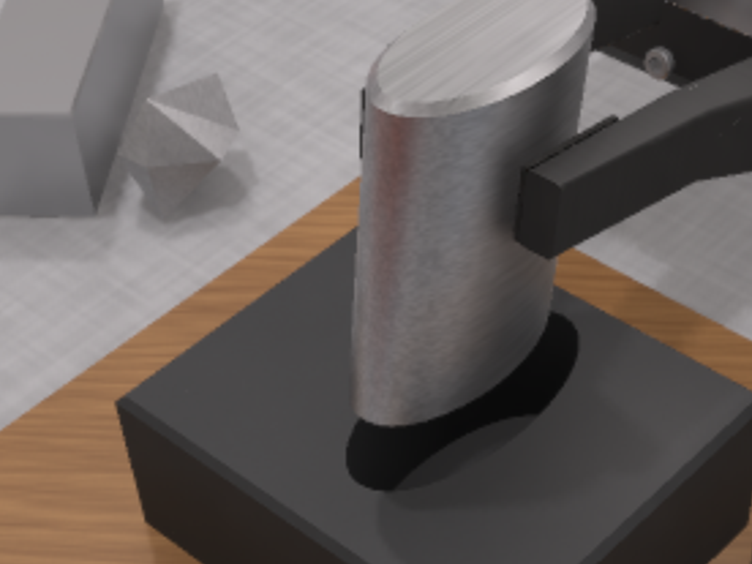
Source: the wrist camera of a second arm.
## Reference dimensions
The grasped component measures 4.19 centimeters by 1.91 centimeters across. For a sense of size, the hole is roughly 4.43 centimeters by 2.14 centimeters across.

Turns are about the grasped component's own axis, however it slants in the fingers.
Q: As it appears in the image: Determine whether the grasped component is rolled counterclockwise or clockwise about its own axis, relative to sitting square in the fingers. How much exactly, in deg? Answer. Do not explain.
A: counterclockwise, 8.9°
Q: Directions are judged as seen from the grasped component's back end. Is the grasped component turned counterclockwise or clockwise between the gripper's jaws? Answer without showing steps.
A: counterclockwise
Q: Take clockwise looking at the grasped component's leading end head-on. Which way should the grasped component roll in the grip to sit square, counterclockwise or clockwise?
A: counterclockwise
